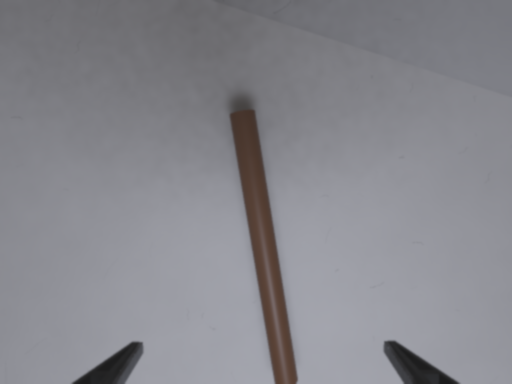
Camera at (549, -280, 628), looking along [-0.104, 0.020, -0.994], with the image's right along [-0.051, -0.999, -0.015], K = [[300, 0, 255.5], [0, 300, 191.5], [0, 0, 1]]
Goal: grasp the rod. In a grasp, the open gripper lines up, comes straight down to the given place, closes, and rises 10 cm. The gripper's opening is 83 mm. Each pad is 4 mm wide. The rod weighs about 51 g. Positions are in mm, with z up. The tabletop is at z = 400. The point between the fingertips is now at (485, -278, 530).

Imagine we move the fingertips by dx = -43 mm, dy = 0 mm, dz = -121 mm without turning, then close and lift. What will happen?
It's held firmly, and lifts cleanly.

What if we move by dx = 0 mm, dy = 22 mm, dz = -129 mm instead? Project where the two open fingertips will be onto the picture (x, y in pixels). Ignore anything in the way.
(179, 245) and (286, 244)

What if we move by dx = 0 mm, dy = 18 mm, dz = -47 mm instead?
(144, 291) and (308, 290)

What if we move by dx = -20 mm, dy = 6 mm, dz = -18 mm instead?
(149, 366) and (351, 365)

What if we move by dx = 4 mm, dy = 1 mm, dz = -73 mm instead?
(188, 264) and (329, 262)

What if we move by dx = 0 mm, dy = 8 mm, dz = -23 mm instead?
(146, 313) and (341, 312)

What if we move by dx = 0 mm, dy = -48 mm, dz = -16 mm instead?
(277, 317) and (489, 316)

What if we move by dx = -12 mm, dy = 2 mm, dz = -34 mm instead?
(169, 327) and (349, 326)
